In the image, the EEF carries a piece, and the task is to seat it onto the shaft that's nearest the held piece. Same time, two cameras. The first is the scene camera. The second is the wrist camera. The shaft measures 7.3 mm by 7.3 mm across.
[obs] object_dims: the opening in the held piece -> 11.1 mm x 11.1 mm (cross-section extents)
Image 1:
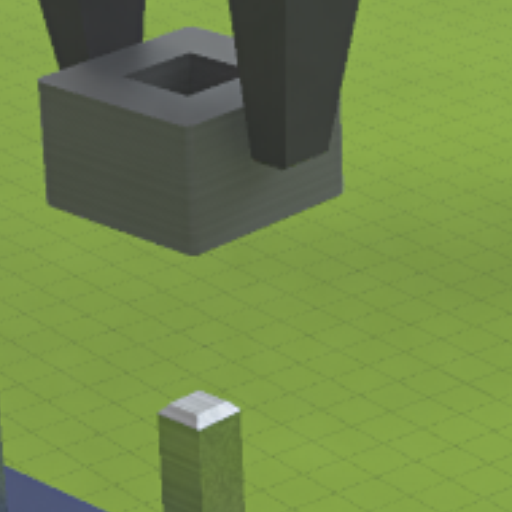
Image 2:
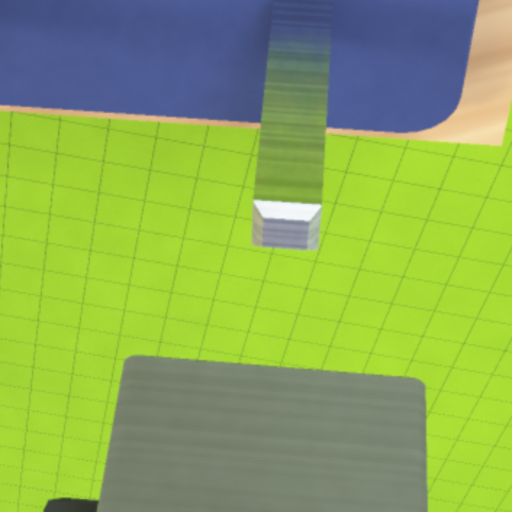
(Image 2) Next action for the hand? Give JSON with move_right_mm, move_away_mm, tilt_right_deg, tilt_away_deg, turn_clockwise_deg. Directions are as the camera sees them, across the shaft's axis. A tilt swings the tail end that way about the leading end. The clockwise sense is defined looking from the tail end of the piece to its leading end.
{"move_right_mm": -0.1, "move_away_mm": 1.0, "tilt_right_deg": 0, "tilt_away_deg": 0, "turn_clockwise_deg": 0}
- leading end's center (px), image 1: (195, 199)
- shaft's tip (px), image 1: (198, 402)
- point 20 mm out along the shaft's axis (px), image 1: (191, 252)
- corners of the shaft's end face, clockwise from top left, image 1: (170, 403), (198, 390), (226, 401), (198, 414)
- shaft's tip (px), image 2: (285, 233)
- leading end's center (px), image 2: (269, 446)
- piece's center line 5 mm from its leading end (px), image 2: (265, 495)
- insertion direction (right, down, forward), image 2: [0.09, -0.70, 0.71]
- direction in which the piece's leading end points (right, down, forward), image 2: [0.09, -0.70, 0.71]
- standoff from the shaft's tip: 26.6 mm
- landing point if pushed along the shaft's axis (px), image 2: (286, 227)
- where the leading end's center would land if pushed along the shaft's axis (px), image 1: (204, 400)
